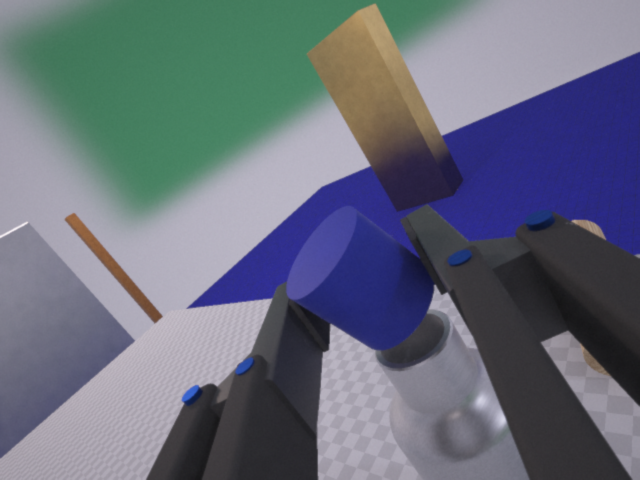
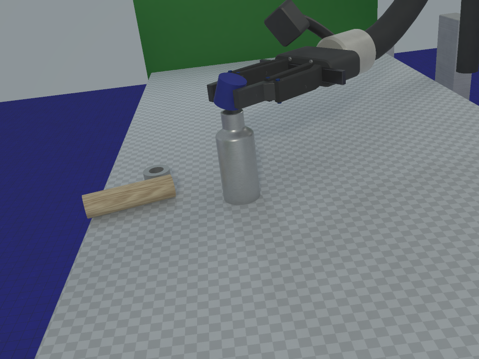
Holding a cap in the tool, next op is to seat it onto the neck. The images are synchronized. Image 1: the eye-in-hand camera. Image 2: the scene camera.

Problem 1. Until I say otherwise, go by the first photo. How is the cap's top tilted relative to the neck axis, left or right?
left
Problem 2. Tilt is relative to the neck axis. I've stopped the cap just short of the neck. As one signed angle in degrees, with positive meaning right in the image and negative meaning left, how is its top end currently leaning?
-20°
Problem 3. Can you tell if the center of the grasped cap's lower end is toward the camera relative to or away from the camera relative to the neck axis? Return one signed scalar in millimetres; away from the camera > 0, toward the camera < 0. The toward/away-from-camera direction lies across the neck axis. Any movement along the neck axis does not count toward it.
+4.4
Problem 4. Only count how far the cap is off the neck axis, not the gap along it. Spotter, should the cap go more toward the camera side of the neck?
Yes
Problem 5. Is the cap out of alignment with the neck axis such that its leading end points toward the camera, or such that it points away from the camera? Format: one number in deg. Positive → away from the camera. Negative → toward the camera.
+6
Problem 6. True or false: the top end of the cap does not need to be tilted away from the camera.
False
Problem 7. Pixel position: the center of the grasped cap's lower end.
(395, 303)
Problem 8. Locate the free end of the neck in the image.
(411, 337)
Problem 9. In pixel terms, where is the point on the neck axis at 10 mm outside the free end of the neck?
(395, 311)
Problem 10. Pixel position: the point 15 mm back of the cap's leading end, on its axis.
(358, 278)
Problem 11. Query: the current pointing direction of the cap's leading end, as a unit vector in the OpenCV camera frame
[0.77, 0.54, 0.32]
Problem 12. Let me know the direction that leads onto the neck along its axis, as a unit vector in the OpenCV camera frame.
[0.53, 0.80, 0.28]
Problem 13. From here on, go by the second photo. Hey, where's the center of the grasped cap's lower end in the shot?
(227, 103)
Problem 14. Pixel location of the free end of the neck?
(231, 111)
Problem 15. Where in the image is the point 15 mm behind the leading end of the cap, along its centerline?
(230, 91)
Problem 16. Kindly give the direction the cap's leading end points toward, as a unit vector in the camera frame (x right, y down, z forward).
[-0.22, 0.80, 0.56]
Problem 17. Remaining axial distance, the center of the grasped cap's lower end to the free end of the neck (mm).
9.7 mm
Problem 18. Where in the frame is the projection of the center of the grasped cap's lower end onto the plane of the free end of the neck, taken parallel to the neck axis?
(228, 112)
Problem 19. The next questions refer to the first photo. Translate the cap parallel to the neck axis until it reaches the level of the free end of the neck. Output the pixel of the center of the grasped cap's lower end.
(410, 327)
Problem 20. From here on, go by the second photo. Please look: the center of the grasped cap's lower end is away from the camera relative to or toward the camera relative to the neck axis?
toward
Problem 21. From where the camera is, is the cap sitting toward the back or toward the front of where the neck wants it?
front
